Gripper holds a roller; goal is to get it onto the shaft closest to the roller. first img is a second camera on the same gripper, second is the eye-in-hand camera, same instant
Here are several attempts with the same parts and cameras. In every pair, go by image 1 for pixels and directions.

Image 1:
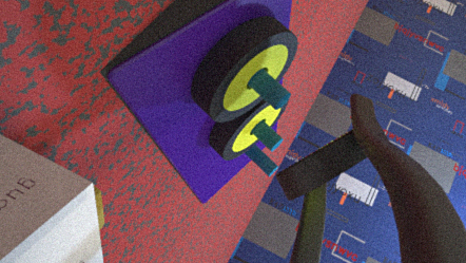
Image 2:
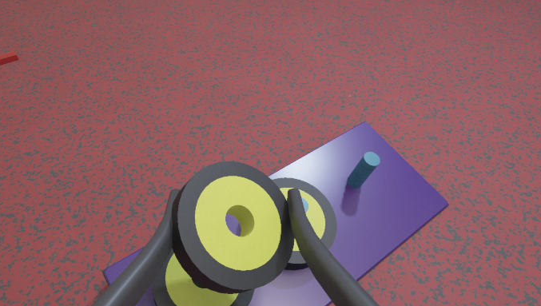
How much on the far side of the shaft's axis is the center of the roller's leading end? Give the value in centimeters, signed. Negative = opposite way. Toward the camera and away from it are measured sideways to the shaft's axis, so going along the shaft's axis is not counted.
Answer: +0.95
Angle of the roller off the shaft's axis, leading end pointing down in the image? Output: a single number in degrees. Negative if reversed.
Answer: -18
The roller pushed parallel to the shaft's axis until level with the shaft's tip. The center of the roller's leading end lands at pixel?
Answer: (285, 107)

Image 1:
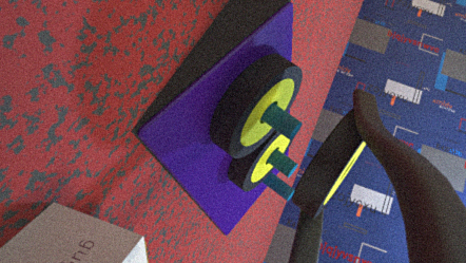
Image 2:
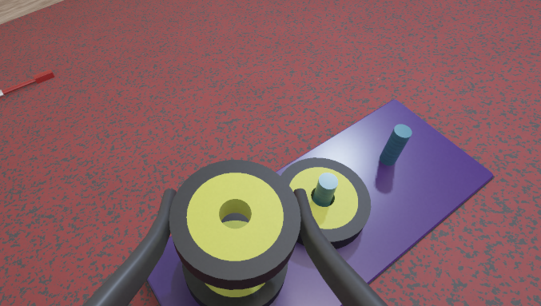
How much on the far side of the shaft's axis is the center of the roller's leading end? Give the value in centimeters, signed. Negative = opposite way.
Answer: 0.00
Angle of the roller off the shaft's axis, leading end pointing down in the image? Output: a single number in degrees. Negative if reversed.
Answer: 0
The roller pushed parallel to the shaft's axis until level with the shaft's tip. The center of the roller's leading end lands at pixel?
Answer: (295, 131)

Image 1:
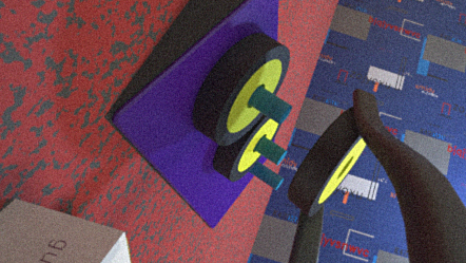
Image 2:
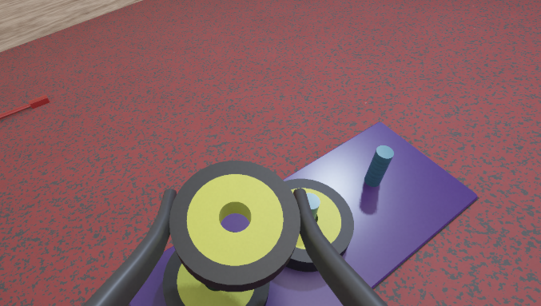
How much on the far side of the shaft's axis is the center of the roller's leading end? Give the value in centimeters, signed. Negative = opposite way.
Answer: +0.94
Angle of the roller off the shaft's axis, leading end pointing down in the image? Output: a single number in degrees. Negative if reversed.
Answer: -4
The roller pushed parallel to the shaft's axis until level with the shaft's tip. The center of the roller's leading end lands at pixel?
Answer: (284, 125)

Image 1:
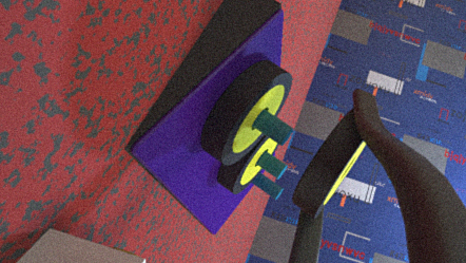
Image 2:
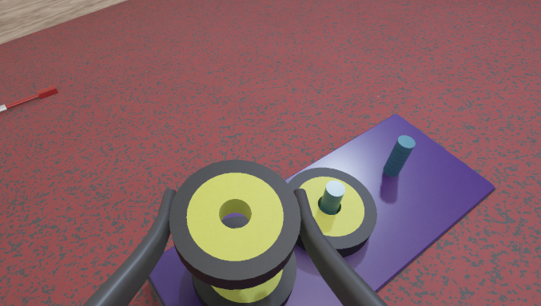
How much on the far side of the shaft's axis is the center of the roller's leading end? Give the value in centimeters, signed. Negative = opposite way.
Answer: -0.27
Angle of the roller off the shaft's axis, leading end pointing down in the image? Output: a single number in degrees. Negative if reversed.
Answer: -1
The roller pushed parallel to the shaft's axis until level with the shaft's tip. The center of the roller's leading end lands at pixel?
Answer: (291, 129)
